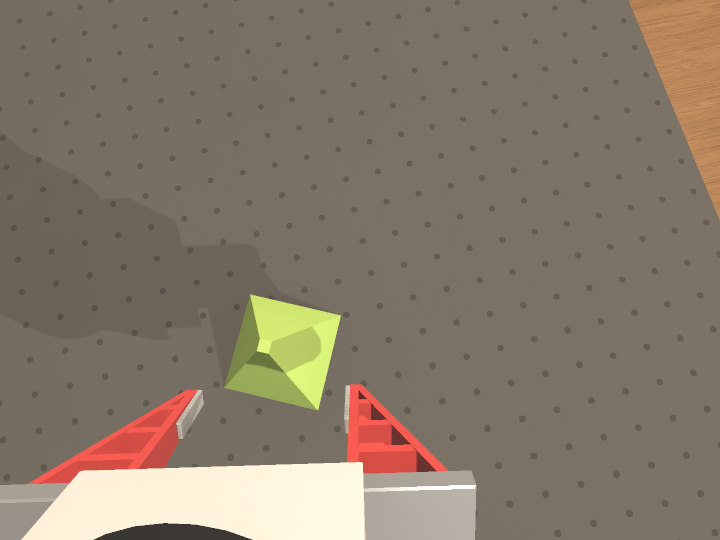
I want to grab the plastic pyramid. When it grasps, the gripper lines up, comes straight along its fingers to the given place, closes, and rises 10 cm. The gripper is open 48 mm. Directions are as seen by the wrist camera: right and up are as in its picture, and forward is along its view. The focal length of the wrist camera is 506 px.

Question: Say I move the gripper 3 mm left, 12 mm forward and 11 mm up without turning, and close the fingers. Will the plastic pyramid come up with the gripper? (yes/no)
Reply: yes

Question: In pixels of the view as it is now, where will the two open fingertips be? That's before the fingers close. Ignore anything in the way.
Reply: (204, 356) and (337, 352)

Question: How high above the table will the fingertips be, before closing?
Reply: 20 mm

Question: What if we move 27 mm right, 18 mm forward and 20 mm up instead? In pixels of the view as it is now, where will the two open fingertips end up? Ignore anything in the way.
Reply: (290, 330) and (418, 326)
